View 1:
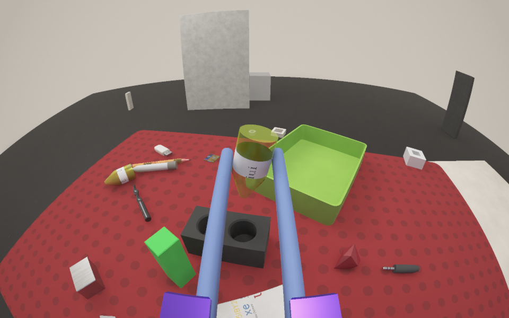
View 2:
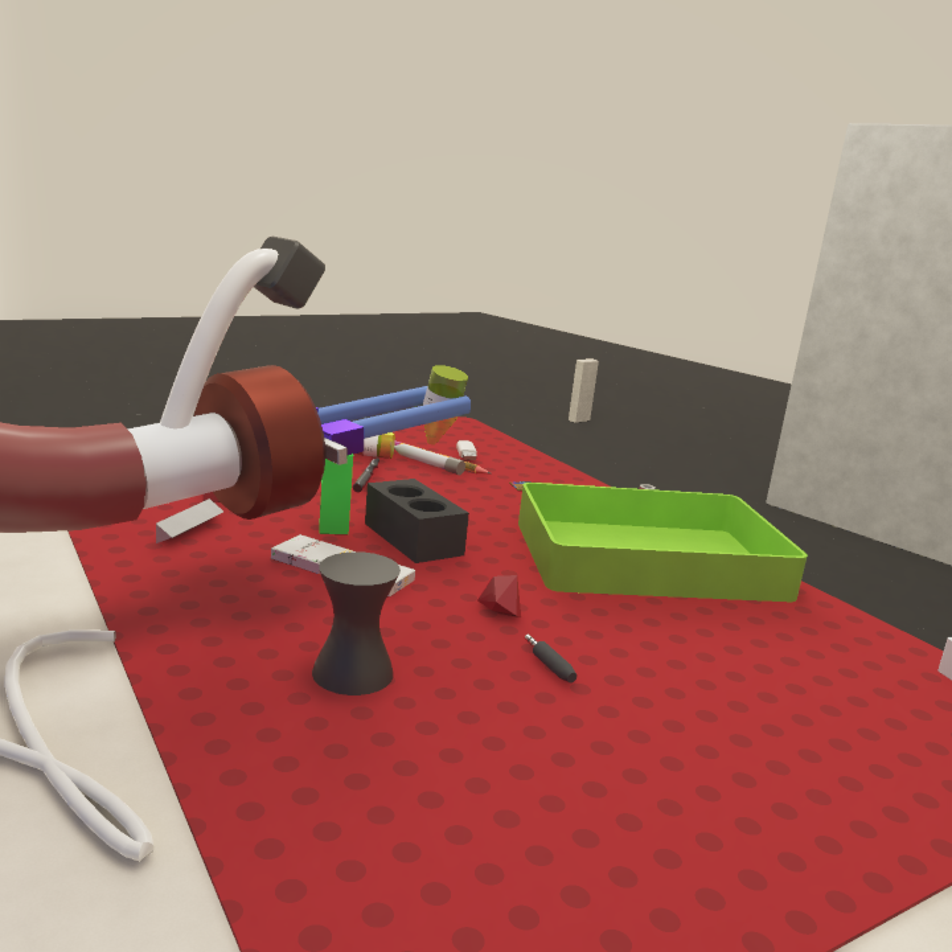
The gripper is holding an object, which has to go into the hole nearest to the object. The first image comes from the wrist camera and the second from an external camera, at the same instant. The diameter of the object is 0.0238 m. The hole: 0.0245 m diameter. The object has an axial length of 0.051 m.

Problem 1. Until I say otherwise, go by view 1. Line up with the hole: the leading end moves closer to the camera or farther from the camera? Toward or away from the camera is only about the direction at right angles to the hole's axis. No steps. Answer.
Farther
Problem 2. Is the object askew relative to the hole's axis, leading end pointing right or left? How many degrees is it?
Left, 12 deg
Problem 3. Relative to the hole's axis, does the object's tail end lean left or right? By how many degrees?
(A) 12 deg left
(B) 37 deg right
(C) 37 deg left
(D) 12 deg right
D
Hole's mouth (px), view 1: (243, 230)
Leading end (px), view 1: (243, 195)
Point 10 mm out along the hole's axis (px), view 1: (242, 223)
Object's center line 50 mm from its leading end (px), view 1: (258, 133)
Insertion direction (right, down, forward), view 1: [0.00, 0.84, 0.54]
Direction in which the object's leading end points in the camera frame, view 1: [-0.21, 0.83, 0.51]
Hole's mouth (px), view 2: (427, 505)
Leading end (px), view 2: (431, 442)
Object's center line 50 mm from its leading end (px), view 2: (450, 373)
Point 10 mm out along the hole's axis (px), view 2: (428, 491)
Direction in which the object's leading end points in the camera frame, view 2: [-0.26, 0.87, 0.43]
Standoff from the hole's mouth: 45 mm
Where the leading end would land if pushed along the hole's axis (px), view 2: (425, 506)
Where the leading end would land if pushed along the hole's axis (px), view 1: (245, 233)
